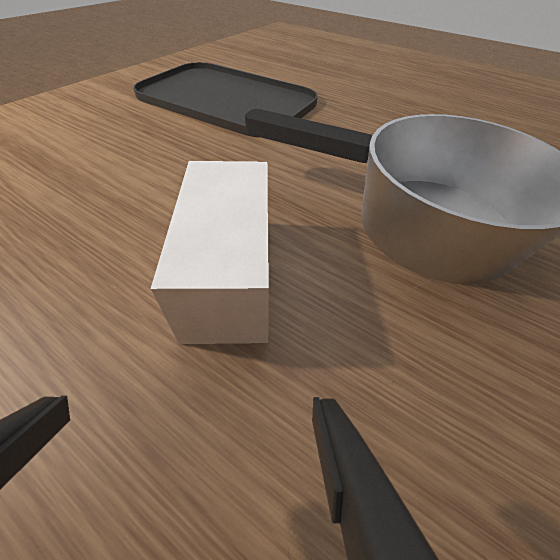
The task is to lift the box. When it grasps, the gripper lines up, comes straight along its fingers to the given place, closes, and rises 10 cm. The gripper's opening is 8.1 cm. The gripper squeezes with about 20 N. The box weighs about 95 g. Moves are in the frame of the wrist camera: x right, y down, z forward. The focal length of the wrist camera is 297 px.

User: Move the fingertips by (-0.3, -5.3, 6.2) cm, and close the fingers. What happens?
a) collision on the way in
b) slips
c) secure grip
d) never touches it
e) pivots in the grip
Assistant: c
